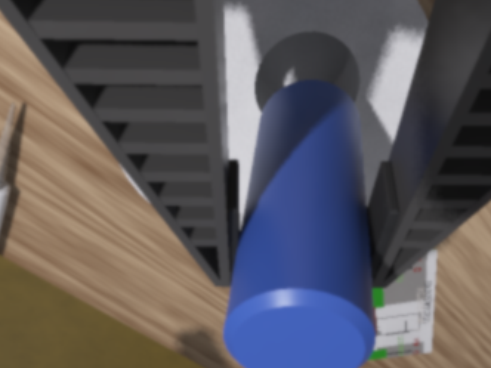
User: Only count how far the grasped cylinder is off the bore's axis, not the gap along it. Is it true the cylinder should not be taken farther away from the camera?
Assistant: Yes

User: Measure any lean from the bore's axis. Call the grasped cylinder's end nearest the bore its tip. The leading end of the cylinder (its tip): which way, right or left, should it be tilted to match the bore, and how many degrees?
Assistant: Left, 5°

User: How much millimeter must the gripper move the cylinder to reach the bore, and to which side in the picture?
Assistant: 0.8 mm to the right
